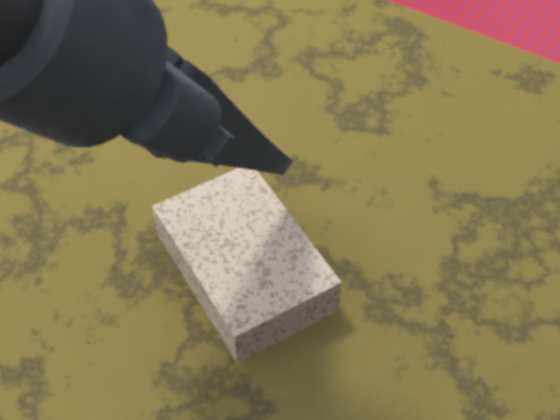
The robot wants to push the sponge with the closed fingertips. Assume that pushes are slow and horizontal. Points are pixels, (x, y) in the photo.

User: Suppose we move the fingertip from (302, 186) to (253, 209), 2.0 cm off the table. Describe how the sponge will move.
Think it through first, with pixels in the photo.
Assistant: In the photo, it goes mostly left.
The center of mass is at (244, 257). Projected to the push's height, it's at (243, 250).
The push's line passes above the center of mass.
Pushing left, above the center of mass, turns it counterclockwise.
Answer: It slides, and turns counterclockwise by about 20° (seen from above).
